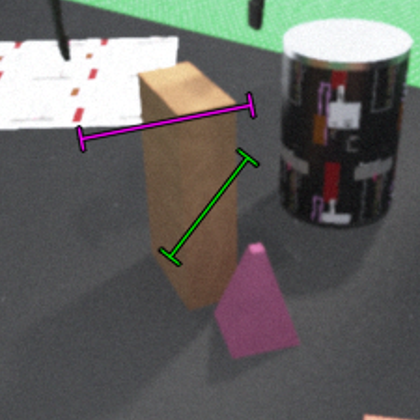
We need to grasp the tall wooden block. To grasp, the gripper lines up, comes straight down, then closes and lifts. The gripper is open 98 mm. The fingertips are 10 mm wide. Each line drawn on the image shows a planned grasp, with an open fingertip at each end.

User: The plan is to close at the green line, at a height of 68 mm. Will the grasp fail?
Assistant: Yes
